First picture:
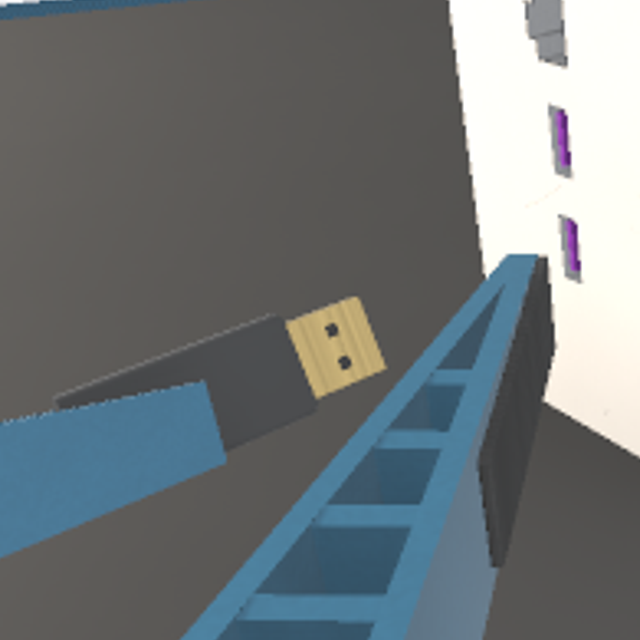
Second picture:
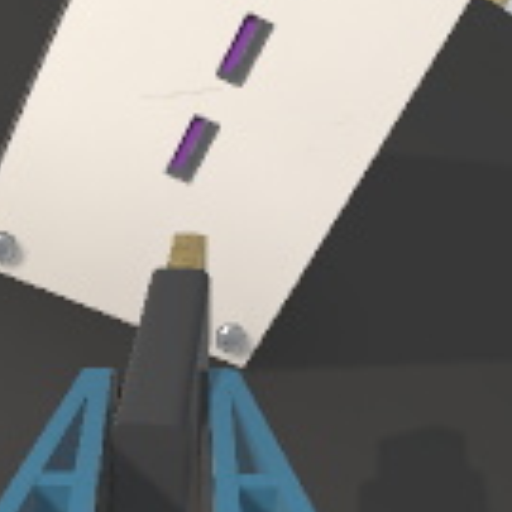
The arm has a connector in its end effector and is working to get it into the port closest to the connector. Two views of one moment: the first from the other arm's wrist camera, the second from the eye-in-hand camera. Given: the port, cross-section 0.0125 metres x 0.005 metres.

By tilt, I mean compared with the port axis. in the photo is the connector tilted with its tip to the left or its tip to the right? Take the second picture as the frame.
right
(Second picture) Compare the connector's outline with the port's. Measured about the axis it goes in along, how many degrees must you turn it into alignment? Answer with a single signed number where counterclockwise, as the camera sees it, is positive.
-25 degrees
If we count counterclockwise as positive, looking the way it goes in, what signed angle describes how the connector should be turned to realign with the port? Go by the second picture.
-25°
